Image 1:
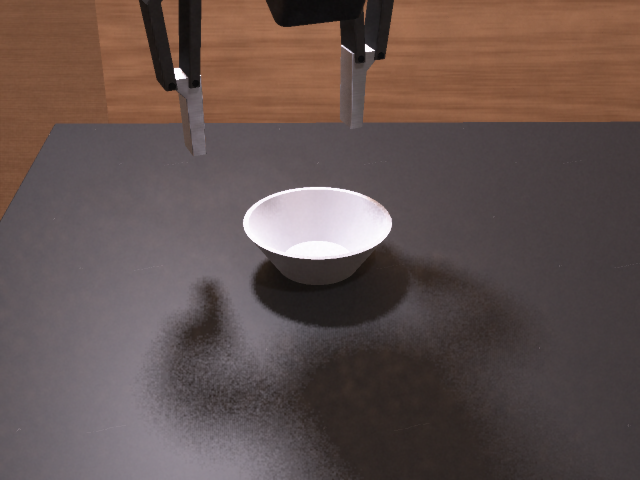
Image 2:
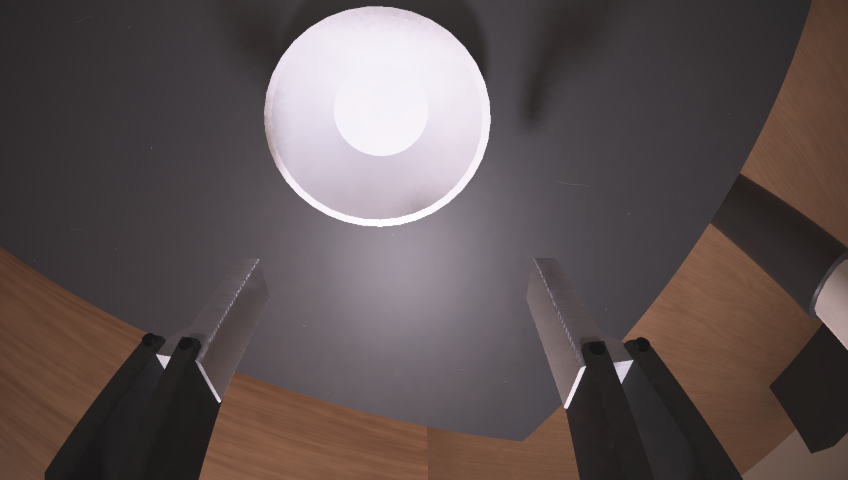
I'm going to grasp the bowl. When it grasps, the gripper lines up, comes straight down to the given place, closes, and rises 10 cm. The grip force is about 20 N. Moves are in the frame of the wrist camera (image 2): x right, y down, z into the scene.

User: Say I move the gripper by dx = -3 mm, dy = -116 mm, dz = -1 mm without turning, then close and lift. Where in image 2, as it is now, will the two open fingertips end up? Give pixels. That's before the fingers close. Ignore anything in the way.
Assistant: (277, 16) and (511, 9)

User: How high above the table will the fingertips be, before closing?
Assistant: 19 mm

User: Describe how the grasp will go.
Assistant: A finger catches its edge, and pushes it aside.

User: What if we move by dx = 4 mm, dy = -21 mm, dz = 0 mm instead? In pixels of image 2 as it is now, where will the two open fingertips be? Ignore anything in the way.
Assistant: (272, 227) and (538, 225)

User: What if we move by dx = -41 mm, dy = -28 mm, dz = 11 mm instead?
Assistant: (196, 212) and (422, 207)

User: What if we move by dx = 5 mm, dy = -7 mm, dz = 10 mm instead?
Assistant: (285, 259) and (535, 258)

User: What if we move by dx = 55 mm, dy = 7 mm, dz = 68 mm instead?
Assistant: (408, 280) and (584, 277)

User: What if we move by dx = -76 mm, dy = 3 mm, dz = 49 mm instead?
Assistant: (185, 271) and (355, 274)

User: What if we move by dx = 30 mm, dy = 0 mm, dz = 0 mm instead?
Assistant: (336, 281) and (598, 277)

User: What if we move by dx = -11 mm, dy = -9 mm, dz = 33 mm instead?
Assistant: (271, 253) and (487, 252)
